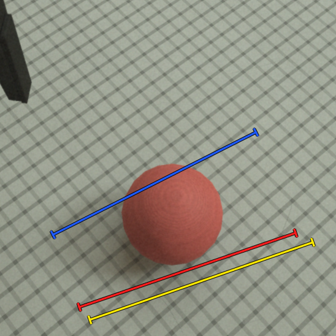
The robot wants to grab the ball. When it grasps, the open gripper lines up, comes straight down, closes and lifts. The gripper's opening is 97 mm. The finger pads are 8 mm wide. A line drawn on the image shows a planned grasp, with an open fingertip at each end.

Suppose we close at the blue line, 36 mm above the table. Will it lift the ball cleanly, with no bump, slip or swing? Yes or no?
No
